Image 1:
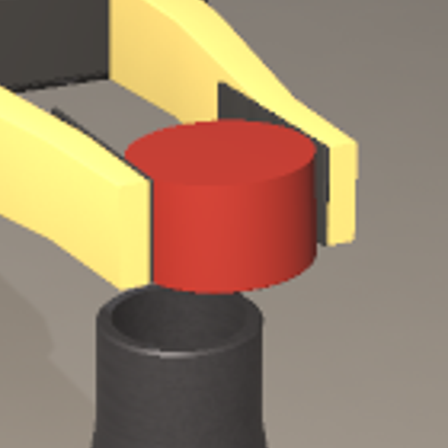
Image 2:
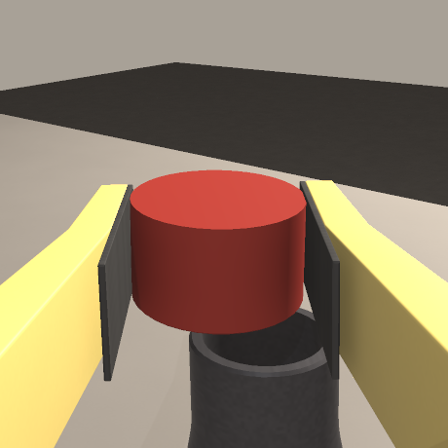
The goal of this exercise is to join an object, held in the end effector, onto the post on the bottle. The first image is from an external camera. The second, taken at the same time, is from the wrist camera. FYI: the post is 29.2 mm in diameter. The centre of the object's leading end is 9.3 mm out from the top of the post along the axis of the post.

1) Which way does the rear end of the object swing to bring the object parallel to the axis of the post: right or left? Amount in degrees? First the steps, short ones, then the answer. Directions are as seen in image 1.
Leading end at [223, 255]
10 mm back along its center line: [221, 202]
If it were straight, that would be at [223, 202]
The difference has a component of 2.3 px left
At about 5.75 px/mm, that's 2.3 / 5.75 = 0.4 mm
Its rear end leans asin(0.4 / 10) = 2° that way, so its leading end points right
=> 2° right
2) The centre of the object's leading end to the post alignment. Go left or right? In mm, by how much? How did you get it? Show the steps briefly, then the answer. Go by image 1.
Leading end at [223, 255], post at [179, 315]
Gap along the axis ≈ 9.3 mm
Pushed straight on, it lands at [222, 304]
Its miss has a component of 42.8 px right
Scale that way ≈ 5.71 px/mm
Offset = 42.8 / 5.71 = 7.5 mm
=> 7.5 mm left
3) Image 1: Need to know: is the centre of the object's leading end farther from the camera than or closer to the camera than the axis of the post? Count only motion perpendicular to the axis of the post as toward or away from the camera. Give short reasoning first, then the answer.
Image 1: leading end at [223, 255], post at [179, 315]
Image 2: leading end at [217, 291], post at [263, 333]
Let g be the gap along the axis, d the offset away from image 1's camera, and s the offset to the right in image 1
s ≈ 7.5 mm
In image 1 it looks 10.4 mm out along the axis: 0.9 g + 0.43 d - 0.01 s = 10.4
In image 2 it looks 7.7 mm out along the axis: 0.89 g - 0.43 d + 0.19 s = 7.7
Solving: g = 9.4 mm, d = 4.8 mm
=> Farther
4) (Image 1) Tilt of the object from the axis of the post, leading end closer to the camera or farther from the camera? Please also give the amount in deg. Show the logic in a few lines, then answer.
If it were straight, the object would be seen about 66° from end-on
It's seen about 67° from end-on
Its rear end leans 67 - 66 = 1° farther from the camera, so its leading end points closer to the camera
=> 1° closer
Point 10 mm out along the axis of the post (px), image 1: [179, 262]
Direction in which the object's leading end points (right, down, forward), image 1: [0.02, 0.96, 0.27]
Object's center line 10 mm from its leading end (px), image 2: [217, 242]
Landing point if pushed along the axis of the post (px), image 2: [218, 336]
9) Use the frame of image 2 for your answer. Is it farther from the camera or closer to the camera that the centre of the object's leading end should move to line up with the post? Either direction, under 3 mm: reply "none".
none
